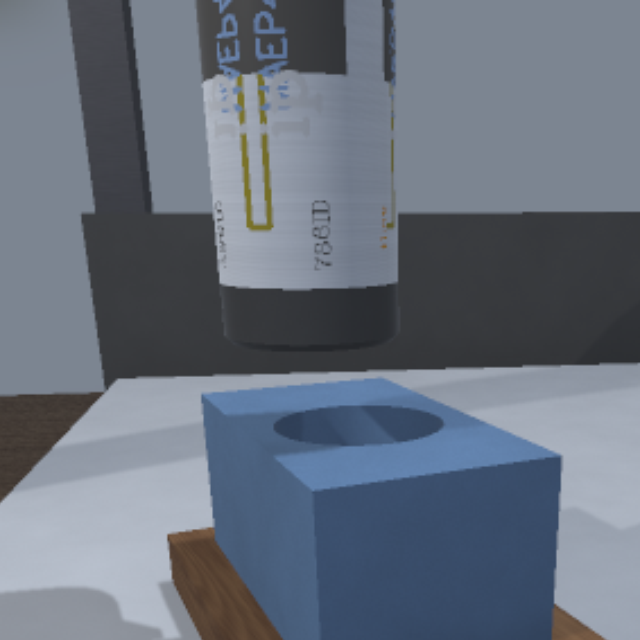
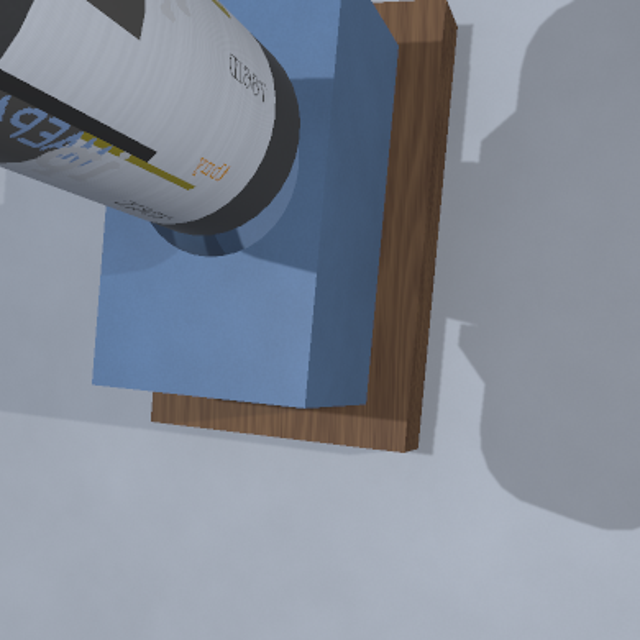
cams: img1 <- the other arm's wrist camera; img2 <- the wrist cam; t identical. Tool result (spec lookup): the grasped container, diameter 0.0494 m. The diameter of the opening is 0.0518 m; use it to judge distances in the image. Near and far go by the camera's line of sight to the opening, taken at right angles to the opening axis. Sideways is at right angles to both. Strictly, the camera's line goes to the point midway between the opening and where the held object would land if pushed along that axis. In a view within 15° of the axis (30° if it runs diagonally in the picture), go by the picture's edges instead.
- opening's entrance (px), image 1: (359, 423)
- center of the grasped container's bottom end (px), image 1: (313, 339)
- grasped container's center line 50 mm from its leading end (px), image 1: (303, 149)
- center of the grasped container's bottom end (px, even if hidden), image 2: (210, 137)
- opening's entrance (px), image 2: (215, 166)
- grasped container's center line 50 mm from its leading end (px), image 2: (76, 51)
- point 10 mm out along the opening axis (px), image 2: (197, 155)
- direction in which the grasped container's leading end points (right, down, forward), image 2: [0.29, -0.01, 0.96]
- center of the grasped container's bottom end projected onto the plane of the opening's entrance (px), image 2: (257, 167)
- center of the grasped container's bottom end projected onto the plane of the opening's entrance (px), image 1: (317, 428)

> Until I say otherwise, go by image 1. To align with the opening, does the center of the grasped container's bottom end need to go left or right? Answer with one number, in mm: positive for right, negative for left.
12.6

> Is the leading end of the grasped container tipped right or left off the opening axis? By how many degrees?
0°

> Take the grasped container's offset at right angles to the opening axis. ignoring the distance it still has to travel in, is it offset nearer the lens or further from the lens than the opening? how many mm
nearer the lens, 4.3 mm
